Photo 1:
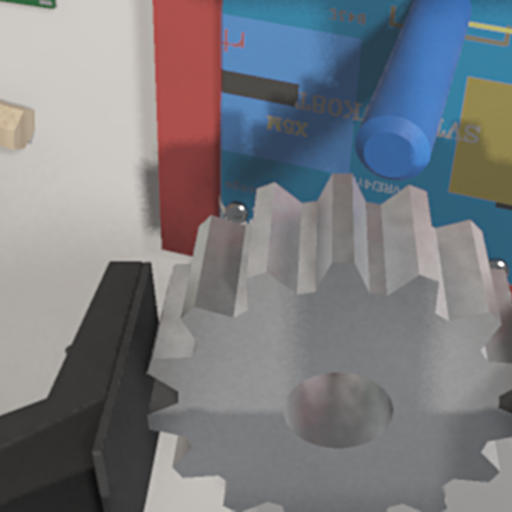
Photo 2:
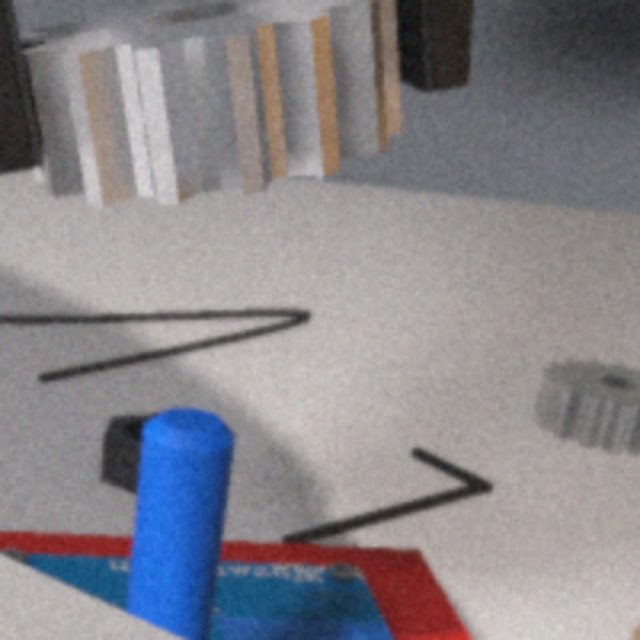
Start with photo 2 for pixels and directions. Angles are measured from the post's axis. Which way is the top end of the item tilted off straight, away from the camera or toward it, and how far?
Toward the camera, 3 degrees

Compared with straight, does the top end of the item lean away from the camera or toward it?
toward

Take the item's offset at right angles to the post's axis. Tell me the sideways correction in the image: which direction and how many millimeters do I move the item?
Right, 0.6 mm

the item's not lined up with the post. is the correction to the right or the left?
to the right

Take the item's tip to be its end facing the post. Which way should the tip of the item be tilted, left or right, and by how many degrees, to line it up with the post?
Left, 14 degrees

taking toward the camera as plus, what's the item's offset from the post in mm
-2.8 mm
